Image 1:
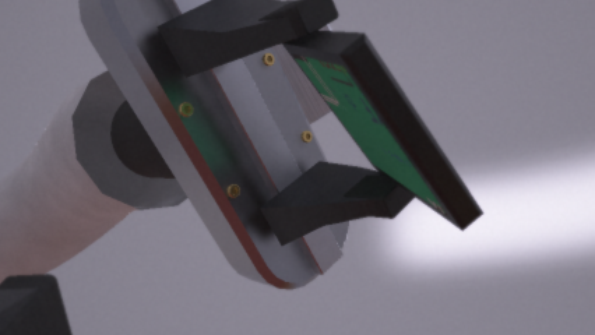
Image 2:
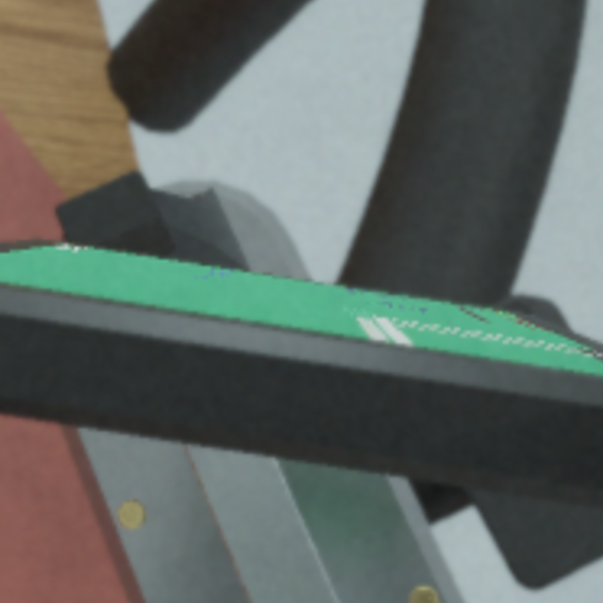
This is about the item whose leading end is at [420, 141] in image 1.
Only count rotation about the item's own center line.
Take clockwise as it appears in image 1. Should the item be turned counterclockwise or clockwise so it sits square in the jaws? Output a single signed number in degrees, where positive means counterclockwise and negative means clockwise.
-11
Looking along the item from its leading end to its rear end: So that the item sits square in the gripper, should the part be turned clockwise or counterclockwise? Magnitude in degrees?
Clockwise, 11°
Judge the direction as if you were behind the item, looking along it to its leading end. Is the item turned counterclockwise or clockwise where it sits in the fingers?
Clockwise
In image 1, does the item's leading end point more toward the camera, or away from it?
Toward
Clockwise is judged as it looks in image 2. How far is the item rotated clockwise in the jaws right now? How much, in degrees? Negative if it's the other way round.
11
